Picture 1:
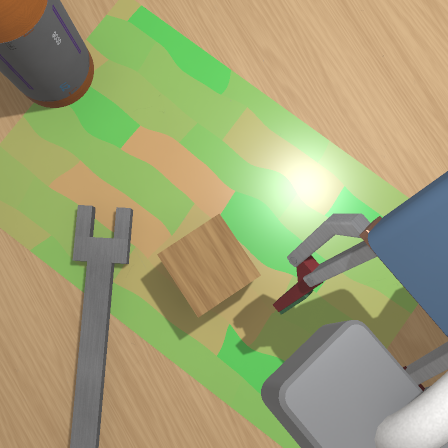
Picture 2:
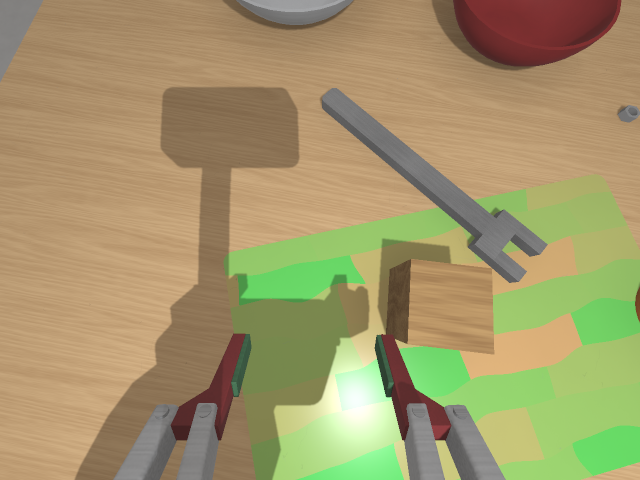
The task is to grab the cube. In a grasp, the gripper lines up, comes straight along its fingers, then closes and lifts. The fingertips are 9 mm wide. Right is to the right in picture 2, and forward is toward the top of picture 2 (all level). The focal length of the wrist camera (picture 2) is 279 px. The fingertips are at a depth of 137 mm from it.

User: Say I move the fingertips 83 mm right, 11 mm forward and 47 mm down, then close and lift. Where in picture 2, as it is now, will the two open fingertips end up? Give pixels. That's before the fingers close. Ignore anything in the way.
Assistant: (392, 314) and (483, 315)

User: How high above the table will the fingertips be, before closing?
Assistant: 35 mm

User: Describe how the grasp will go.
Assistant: It's held firmly, and lifts cleanly.

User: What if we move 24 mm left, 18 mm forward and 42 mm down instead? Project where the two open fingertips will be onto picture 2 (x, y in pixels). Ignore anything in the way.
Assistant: (229, 304) and (323, 304)

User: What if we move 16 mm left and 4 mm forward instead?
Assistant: (217, 332) and (341, 333)

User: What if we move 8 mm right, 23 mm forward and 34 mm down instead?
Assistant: (277, 295) and (374, 296)

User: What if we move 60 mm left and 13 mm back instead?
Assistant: (121, 370) and (250, 370)
